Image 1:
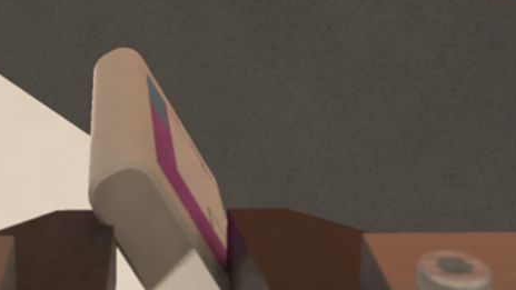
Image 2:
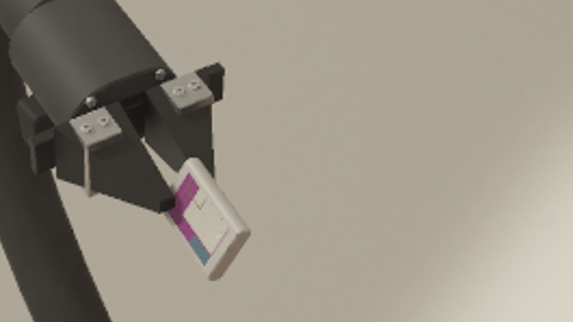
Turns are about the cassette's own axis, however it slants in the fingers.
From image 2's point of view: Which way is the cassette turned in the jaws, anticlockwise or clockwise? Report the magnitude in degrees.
29° clockwise
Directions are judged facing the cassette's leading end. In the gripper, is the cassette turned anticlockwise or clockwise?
Clockwise
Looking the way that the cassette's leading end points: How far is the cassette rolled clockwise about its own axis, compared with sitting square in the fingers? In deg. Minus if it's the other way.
-29
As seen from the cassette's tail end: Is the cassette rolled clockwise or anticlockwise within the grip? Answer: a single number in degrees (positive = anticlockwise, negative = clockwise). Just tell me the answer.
29
